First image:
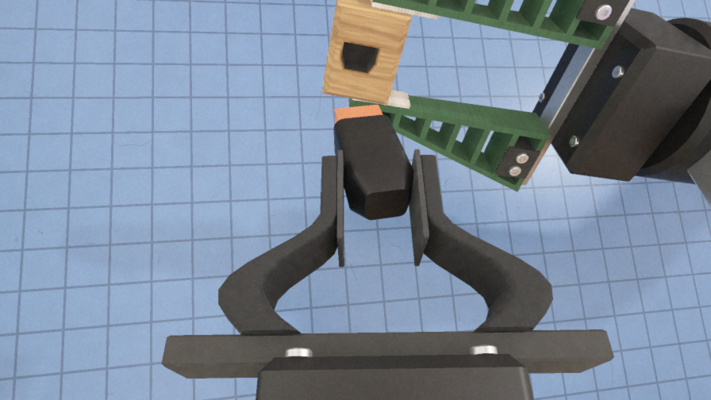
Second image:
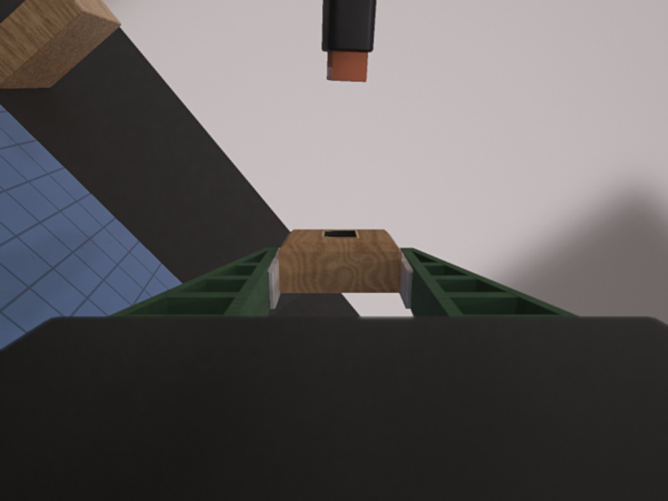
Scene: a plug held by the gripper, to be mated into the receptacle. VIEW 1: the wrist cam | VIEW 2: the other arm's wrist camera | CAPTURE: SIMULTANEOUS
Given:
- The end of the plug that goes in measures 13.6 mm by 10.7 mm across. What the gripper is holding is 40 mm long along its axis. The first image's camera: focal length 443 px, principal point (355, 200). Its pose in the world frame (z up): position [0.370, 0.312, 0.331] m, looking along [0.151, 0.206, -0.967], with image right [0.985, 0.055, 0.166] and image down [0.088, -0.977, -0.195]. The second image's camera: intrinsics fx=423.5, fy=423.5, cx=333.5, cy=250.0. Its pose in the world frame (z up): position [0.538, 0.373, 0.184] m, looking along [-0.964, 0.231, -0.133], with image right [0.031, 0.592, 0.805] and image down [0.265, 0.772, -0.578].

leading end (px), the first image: (356, 121)
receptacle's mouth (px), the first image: (358, 58)
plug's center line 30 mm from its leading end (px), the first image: (377, 180)
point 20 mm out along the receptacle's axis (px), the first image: (359, 81)
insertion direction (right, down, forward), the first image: [-0.01, -0.67, 0.75]
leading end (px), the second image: (345, 81)
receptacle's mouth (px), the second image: (340, 233)
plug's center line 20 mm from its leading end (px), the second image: (348, 11)
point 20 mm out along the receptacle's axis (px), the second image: (340, 176)
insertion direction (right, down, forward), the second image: [0.00, 0.97, 0.22]
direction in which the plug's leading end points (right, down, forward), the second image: [-0.04, 0.92, 0.39]
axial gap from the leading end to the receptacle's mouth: 50.7 mm
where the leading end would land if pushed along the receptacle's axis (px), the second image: (344, 232)
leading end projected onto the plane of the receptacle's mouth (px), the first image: (354, 53)
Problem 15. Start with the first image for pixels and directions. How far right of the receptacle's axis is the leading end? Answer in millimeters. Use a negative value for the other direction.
-1.6
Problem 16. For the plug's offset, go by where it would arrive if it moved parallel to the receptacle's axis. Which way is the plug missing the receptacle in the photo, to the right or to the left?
It's missing it to the left.
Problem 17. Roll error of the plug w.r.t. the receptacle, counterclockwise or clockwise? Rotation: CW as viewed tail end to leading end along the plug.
counterclockwise
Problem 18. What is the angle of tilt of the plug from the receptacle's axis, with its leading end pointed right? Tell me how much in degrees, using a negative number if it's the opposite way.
-10
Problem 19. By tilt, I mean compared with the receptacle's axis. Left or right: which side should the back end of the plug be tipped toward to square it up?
Left
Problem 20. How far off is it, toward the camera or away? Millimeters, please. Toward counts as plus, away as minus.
+1.9 mm
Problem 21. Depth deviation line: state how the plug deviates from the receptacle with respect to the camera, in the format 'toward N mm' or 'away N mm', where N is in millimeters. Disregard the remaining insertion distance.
toward 1.9 mm
